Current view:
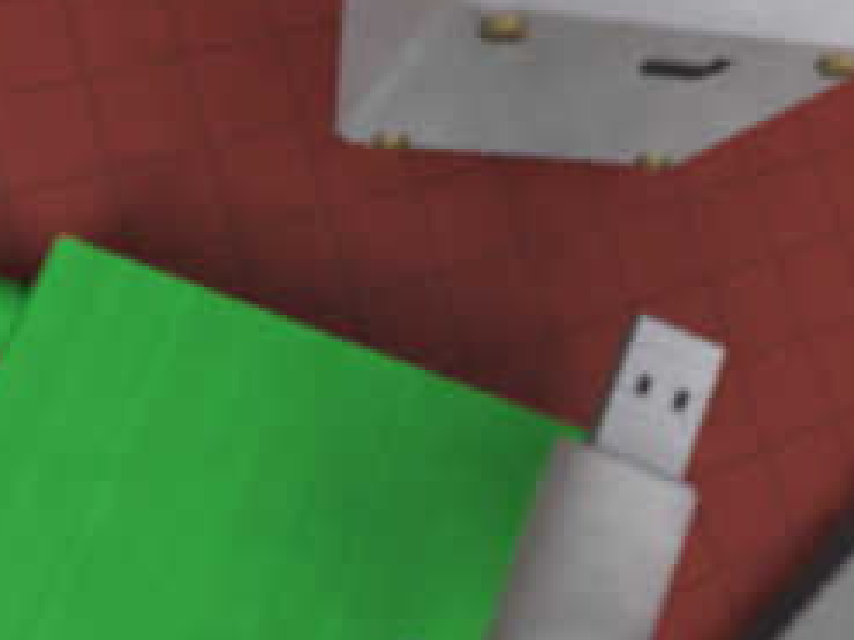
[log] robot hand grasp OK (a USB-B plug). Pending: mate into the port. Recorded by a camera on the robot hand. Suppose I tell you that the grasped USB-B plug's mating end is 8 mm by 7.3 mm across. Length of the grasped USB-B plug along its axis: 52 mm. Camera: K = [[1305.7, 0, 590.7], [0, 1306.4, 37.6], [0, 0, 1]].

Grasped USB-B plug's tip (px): (672, 331)
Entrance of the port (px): (681, 67)
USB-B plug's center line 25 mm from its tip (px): (572, 614)
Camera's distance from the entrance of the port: 12.7 cm
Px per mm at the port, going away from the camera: 2.9
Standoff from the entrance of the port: 25.1 mm
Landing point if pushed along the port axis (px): (666, 63)
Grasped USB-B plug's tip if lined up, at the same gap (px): (688, 332)
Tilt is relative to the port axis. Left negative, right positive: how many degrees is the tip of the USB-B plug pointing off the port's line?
21°
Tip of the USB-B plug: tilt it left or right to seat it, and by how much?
Left by 21°
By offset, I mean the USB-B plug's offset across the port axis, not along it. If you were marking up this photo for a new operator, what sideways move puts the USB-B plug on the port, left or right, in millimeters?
Right, 1.4 mm
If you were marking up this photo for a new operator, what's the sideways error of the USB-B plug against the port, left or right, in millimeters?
Left, 1.4 mm
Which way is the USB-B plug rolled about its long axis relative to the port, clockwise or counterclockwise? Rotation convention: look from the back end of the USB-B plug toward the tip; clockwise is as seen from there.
Counterclockwise
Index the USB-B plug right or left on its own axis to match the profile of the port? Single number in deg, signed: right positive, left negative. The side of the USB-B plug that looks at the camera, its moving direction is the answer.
+8
